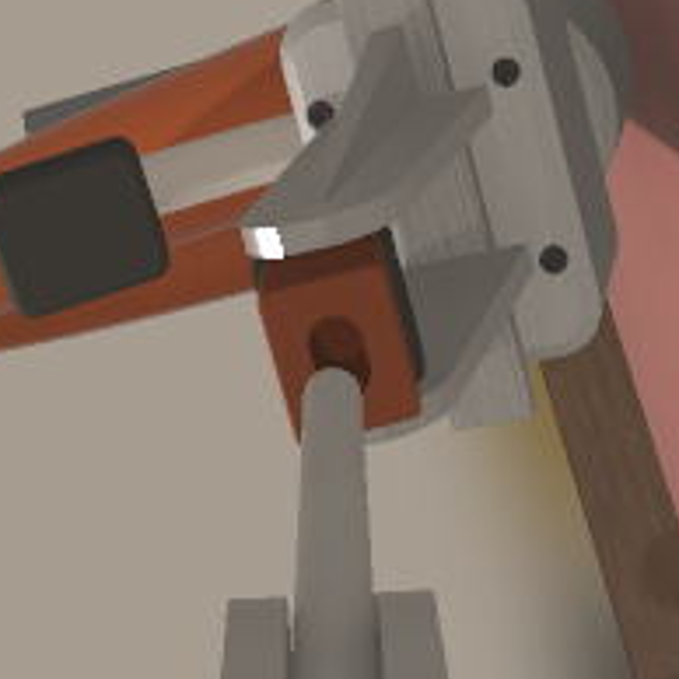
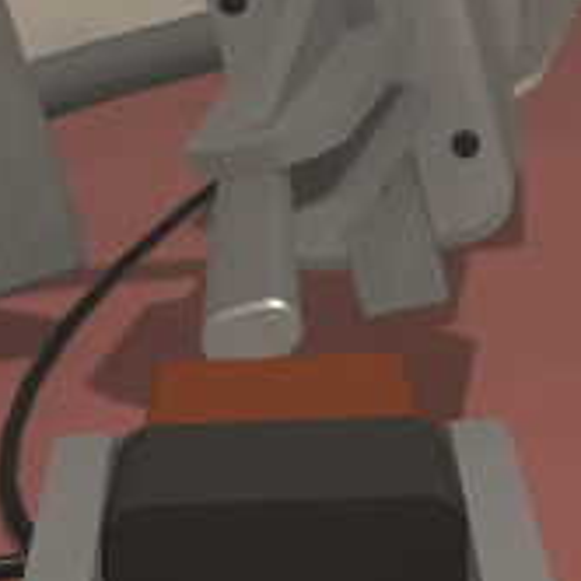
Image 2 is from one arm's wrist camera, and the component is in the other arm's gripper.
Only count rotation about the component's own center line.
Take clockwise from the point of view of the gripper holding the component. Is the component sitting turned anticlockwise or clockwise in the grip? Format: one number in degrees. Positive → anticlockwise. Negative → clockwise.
0.0
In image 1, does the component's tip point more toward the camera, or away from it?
Away
